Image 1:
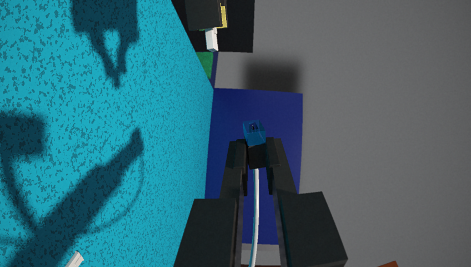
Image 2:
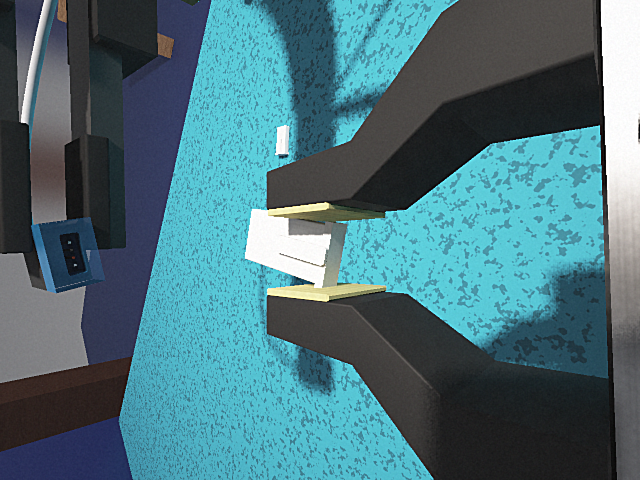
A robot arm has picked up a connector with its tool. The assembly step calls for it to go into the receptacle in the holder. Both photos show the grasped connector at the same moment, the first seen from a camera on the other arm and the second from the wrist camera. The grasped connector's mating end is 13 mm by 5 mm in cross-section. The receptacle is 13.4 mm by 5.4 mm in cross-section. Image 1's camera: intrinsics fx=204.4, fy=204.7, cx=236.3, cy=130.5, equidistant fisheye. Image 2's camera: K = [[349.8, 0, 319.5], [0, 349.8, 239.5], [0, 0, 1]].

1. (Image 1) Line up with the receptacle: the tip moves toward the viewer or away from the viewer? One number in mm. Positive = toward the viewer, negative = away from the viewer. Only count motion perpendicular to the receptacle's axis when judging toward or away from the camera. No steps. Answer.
-1.6

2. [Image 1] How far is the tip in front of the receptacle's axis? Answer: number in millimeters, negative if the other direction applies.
1.6

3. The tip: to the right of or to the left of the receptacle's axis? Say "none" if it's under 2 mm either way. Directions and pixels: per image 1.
left

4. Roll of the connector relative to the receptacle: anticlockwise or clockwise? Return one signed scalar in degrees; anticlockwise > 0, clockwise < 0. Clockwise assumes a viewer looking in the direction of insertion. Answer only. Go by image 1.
-13

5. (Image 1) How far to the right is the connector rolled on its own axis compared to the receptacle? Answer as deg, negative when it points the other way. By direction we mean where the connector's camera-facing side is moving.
-13

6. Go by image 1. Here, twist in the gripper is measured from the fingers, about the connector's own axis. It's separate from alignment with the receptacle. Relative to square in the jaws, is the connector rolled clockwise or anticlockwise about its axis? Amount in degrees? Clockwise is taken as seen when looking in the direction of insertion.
0°

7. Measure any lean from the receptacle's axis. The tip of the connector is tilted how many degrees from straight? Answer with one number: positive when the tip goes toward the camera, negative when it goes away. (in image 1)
+13°

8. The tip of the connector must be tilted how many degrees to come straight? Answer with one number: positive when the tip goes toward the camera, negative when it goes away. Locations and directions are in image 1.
-13°
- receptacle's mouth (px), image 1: [253, 125]
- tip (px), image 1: [212, 50]
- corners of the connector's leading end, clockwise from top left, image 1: [206, 49], [214, 48], [218, 50], [211, 52]
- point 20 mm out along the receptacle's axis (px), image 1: [252, 101]
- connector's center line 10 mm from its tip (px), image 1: [211, 36]
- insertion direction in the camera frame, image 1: [0.09, 0.89, 0.44]
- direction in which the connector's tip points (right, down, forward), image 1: [0.11, 0.97, 0.23]
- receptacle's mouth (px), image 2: [73, 253]
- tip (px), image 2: [255, 234]
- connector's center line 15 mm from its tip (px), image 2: [297, 246]
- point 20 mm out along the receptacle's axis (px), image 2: [95, 253]
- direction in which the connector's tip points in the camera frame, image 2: [-0.77, -0.20, 0.60]
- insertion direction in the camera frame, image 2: [-0.76, 0.03, 0.65]
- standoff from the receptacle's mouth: 61.3 mm
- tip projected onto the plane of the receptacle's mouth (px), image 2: [150, 240]
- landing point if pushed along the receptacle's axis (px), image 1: [222, 129]
